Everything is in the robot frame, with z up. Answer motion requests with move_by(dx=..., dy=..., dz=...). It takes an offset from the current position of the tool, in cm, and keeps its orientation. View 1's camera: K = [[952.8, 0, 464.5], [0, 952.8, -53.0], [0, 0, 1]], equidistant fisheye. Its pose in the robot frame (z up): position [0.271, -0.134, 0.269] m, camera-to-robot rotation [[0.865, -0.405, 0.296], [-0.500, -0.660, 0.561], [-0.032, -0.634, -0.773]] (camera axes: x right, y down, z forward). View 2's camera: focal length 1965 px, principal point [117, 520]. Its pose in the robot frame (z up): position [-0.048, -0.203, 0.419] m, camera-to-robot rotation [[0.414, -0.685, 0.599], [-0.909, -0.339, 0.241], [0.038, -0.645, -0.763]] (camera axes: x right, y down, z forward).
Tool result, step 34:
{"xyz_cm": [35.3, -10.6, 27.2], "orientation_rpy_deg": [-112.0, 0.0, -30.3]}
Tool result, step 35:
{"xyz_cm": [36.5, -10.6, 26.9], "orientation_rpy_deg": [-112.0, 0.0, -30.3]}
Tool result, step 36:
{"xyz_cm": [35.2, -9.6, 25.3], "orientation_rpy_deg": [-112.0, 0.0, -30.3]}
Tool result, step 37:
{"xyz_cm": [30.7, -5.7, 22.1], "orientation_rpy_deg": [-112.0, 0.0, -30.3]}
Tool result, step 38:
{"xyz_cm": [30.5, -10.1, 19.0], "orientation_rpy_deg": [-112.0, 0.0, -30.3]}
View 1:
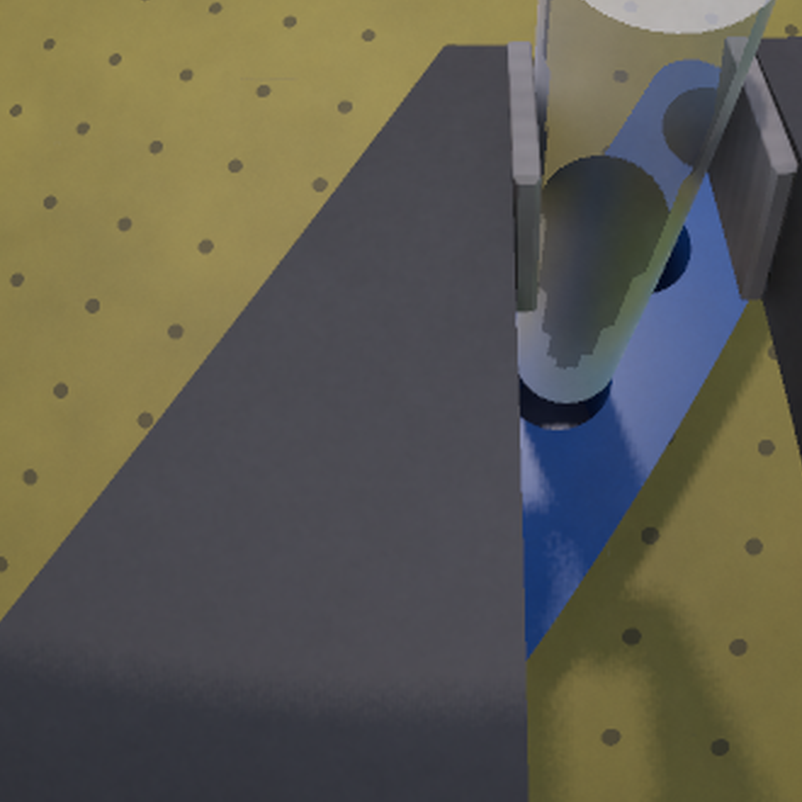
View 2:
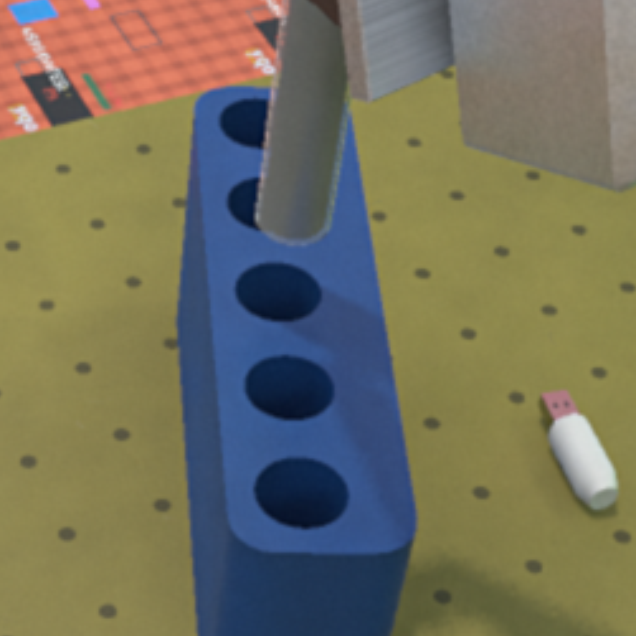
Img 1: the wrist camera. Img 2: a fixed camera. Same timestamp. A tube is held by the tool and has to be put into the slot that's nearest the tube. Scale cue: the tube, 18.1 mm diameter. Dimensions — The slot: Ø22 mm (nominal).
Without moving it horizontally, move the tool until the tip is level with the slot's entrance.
move_by(dx=0.0, dy=0.0, dz=-2.4)
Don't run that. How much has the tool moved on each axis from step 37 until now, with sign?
[-0.2, -4.4, -3.1]
